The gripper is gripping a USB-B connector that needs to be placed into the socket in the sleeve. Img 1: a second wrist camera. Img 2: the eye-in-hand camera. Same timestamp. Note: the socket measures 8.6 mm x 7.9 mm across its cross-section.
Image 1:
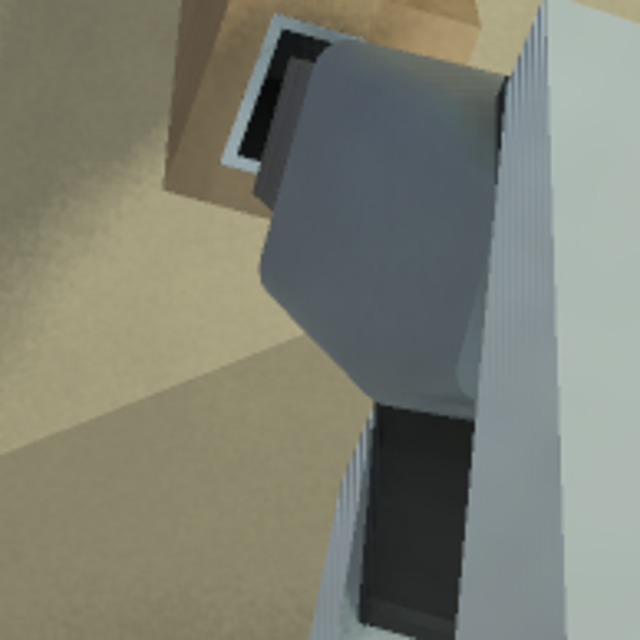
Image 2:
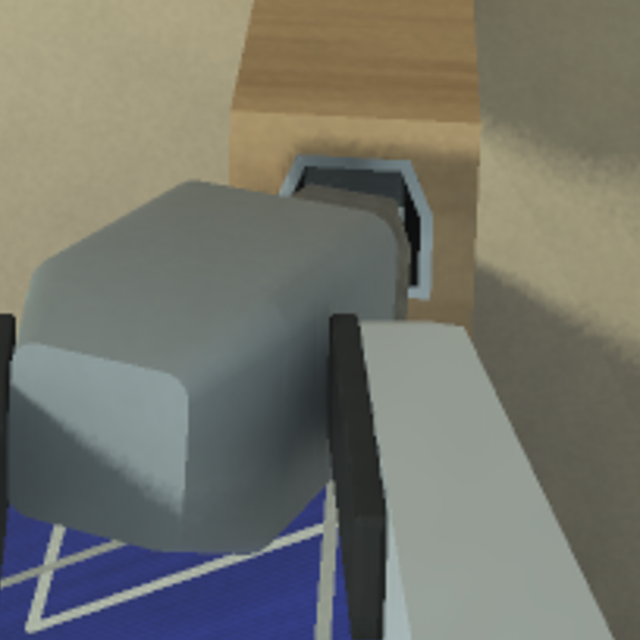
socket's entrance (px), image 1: (322, 109)
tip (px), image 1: (327, 136)
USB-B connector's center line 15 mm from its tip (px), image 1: (412, 197)
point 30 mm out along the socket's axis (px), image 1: (336, 400)
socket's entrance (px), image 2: (351, 226)
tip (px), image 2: (349, 248)
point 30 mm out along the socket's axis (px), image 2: (331, 510)
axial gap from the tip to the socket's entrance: 3.4 mm
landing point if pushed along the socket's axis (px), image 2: (351, 222)
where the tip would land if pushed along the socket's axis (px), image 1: (326, 110)
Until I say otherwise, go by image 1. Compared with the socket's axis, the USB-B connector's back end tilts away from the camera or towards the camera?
towards
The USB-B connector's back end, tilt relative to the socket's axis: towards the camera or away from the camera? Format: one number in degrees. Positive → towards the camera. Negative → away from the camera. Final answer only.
13
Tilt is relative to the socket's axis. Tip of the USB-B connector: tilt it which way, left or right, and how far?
16° to the right
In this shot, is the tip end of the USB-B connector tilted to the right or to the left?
It's tilted to the left.
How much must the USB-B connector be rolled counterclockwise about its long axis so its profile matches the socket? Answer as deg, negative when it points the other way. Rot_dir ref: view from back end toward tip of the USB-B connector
0
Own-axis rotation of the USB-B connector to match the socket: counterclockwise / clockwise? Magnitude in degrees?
0°
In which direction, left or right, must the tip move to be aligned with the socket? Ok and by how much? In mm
0.2 mm left
